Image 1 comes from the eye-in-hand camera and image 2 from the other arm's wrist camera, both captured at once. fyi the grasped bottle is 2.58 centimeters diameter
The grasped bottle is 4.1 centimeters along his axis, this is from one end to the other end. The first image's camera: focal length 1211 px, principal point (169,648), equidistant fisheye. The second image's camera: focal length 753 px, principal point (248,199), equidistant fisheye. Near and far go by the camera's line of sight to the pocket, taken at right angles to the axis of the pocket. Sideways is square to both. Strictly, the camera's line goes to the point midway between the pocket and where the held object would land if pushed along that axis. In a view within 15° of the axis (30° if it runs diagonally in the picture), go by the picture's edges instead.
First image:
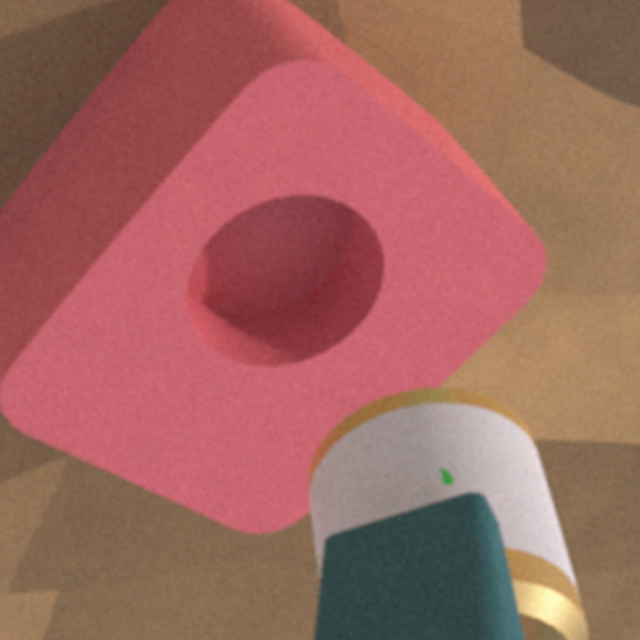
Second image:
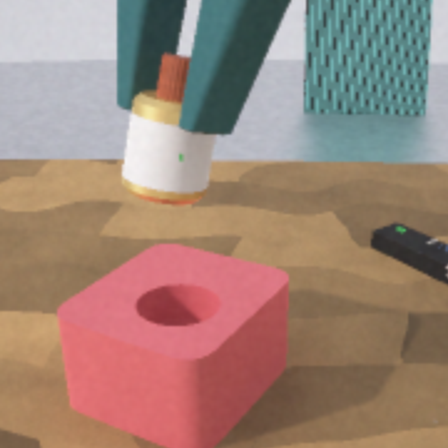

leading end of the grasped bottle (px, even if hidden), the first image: (420,460)
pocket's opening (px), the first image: (287,284)
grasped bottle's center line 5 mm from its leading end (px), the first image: (427,493)
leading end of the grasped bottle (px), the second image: (162,193)
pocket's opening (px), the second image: (178,304)
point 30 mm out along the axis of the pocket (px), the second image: (174,219)
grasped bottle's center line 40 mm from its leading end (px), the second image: (184,62)
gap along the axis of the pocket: 40 mm
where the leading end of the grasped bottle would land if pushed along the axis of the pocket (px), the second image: (168,308)
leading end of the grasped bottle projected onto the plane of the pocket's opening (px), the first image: (312,269)
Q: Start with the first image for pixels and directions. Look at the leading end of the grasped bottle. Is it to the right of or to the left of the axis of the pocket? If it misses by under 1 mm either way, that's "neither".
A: right
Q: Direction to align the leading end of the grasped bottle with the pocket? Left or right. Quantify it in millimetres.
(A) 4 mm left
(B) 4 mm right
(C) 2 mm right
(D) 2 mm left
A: A
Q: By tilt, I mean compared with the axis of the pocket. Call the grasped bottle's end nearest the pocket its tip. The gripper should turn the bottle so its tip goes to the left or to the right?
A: So the tip goes to the left.
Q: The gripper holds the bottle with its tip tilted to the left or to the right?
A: The tip is tilted to the right.
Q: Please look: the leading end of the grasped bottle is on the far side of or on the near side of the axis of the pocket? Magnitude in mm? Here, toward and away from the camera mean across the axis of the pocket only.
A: 0 mm
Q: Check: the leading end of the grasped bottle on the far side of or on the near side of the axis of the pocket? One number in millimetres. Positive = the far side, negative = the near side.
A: 0
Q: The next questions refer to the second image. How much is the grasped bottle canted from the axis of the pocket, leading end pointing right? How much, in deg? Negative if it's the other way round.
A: -11.0
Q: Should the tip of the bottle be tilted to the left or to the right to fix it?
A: The tip should be tilted to the right.
